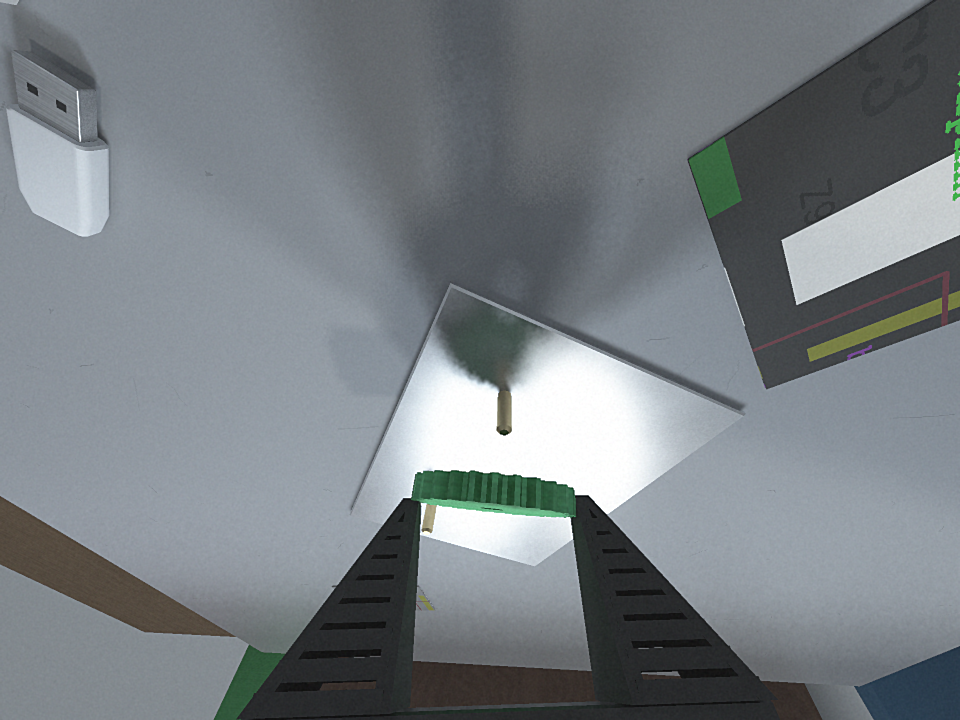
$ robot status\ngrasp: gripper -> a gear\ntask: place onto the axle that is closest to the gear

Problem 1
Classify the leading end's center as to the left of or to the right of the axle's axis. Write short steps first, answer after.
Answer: Leading end at [493, 483], axle at [504, 432]
Gap along the axis ≈ 13.6 mm
Pushed straight on, it lands at [495, 447]
Its miss has a component of 8.8 px left
Scale that way ≈ 3.03 px/mm
Offset = 8.8 / 3.03 = 2.9 mm
=> left
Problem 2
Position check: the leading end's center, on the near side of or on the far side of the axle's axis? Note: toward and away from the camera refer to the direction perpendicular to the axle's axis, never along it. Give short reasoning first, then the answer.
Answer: Leading end at [493, 483], axle at [504, 432]
Gap along the axis ≈ 13.6 mm
Pushed straight on, it lands at [495, 447]
Its miss has a component of 15.4 px to the far side
Scale that way ≈ 1.98 px/mm
Offset = 15.4 / 1.98 = 7.8 mm
=> far side
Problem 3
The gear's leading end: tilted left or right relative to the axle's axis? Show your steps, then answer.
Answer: Leading end at [493, 483]
10 mm back along its center line: [491, 519]
If it were straight, that would be at [492, 515]
The difference has a component of 1.6 px left
At about 3.47 px/mm, that's 1.6 / 3.47 = 0.5 mm
Its back end leans asin(0.5 / 10) = 3° that way, so its leading end points right
=> right
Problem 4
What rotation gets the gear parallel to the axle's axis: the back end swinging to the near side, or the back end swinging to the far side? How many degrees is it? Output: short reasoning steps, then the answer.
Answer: If it were straight, the gear would be seen about 57° from end-on
It's seen about 83° from end-on
Its back end leans 83 - 57 = 26° to the far side, so its leading end points to the near side
=> near side, 26 degrees
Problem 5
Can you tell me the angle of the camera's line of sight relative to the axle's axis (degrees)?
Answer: 49 degrees
